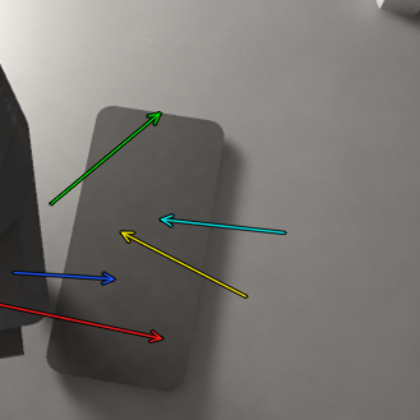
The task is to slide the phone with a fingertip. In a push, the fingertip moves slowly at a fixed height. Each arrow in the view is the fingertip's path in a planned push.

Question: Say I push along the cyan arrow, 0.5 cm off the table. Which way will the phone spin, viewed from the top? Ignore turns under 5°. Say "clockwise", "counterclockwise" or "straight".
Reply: counterclockwise
